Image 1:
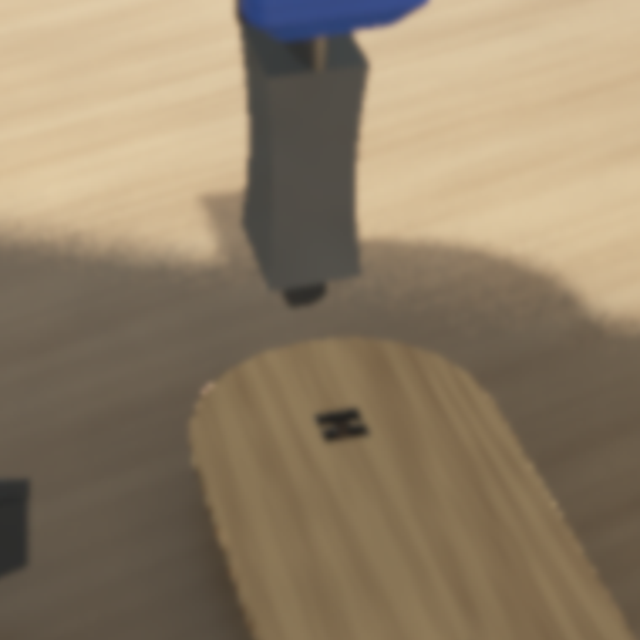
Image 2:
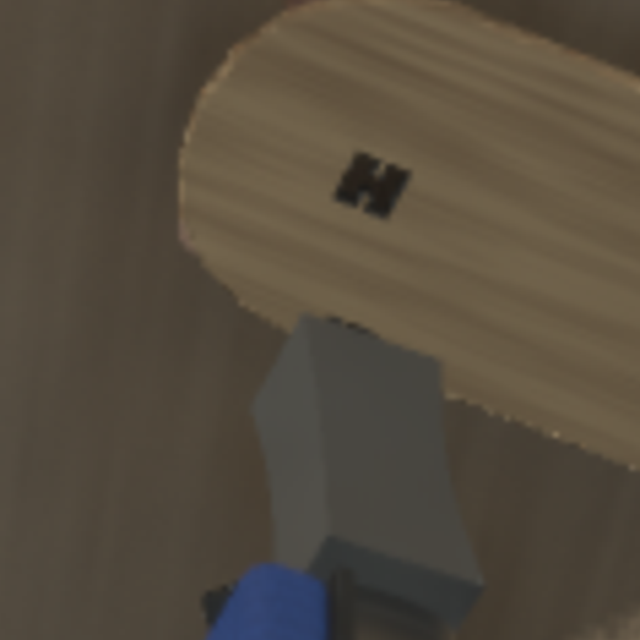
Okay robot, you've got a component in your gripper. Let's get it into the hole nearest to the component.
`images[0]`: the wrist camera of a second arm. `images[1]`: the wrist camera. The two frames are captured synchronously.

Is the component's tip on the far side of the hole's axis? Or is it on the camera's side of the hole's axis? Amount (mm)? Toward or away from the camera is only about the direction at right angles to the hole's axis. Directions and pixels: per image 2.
3 mm to the far side
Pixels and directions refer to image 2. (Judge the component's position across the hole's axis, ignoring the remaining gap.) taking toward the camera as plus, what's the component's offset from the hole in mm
-3 mm
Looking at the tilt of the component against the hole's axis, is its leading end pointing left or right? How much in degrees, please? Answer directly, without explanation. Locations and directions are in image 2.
4 degrees left
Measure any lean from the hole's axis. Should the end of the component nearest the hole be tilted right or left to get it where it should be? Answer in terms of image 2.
right
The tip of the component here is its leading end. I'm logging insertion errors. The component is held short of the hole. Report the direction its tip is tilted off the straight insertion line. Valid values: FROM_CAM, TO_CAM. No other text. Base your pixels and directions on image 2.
TO_CAM
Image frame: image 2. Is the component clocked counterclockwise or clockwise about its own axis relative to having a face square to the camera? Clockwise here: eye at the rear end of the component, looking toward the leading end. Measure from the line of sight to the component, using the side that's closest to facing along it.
Clockwise
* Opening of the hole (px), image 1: (341, 424)
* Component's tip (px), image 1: (299, 299)
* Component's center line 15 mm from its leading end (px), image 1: (301, 169)
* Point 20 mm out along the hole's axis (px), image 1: (343, 259)
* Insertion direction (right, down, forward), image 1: [0.01, 0.79, 0.62]
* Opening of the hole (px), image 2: (371, 186)
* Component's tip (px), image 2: (338, 331)
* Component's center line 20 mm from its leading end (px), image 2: (363, 519)
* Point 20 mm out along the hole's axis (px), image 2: (379, 334)
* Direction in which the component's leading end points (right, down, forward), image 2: [0.01, -0.48, 0.88]
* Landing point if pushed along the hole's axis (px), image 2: (336, 219)
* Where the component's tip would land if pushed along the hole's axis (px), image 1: (300, 423)
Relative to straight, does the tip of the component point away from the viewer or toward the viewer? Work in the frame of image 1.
away
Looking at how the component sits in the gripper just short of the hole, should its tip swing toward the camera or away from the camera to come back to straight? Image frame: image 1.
Its tip should swing 4° toward the camera.
